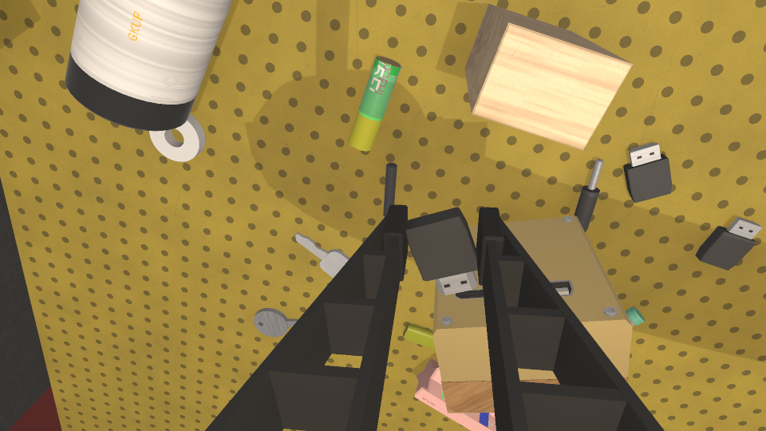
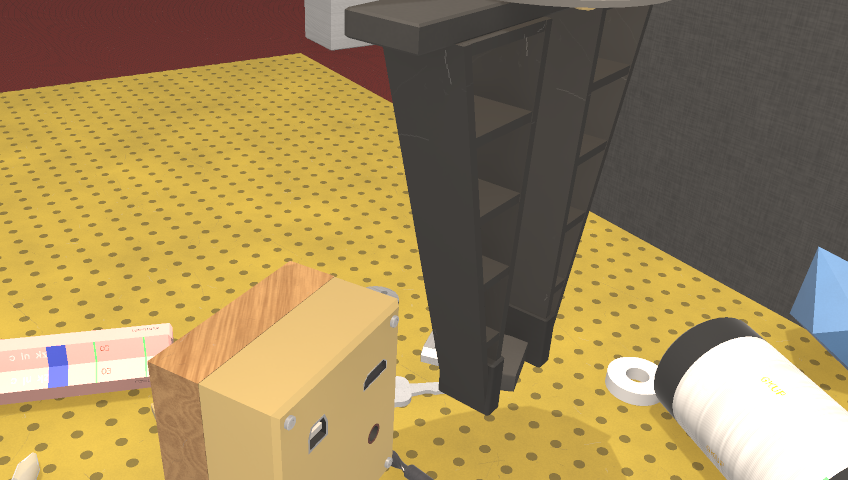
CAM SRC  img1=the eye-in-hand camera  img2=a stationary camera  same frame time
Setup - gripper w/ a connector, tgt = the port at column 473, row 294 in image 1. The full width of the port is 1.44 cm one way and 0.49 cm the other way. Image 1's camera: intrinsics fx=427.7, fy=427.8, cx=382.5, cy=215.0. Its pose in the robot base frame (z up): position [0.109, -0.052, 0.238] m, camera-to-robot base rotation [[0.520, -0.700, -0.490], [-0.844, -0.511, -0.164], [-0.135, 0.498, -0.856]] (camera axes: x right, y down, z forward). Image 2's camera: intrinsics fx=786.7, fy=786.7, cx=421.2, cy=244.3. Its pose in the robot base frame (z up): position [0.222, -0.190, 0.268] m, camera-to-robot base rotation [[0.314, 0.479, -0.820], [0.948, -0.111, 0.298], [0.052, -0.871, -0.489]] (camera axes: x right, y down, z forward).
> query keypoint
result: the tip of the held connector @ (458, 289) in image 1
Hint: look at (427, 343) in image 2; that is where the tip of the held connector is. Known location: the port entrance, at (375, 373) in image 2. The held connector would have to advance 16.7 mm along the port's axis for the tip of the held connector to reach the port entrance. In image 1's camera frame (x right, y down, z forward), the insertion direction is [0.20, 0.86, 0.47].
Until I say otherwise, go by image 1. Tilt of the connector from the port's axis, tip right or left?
Right
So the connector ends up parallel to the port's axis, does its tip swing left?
Yes
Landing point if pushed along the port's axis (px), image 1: (463, 323)
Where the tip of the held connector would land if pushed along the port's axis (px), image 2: (383, 327)
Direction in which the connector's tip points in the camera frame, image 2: [-0.95, -0.20, 0.25]
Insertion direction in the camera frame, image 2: [-0.88, -0.27, 0.39]
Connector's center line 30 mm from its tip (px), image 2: (517, 365)
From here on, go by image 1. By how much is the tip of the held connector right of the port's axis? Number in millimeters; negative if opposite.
-5.2
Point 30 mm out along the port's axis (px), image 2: (454, 404)
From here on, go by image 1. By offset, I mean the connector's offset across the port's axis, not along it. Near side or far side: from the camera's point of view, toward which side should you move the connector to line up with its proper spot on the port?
Far side
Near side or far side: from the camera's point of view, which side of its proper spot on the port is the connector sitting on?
Near side
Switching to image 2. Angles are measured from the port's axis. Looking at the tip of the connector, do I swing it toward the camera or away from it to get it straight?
Away
